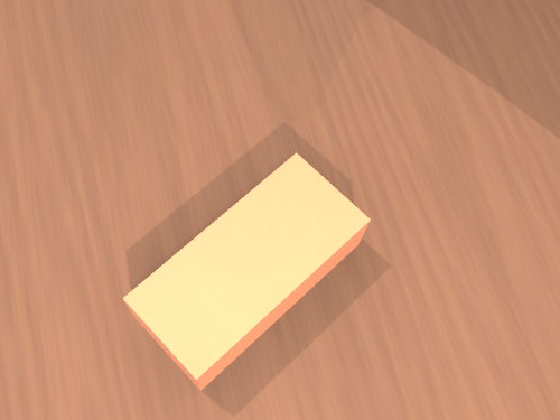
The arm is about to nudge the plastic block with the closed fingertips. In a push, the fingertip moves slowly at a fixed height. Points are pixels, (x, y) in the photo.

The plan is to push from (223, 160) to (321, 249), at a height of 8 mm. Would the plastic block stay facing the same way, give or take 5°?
No.
